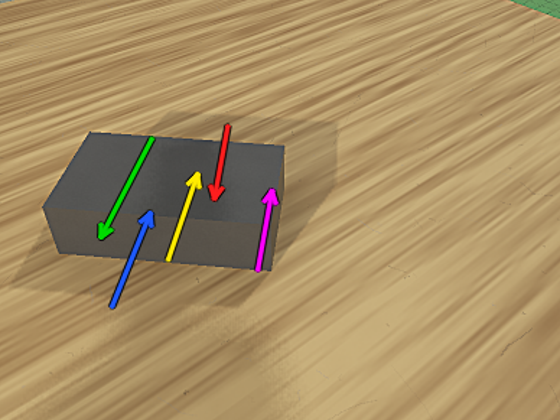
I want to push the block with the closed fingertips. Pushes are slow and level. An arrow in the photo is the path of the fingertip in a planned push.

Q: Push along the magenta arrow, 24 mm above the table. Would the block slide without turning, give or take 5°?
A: No
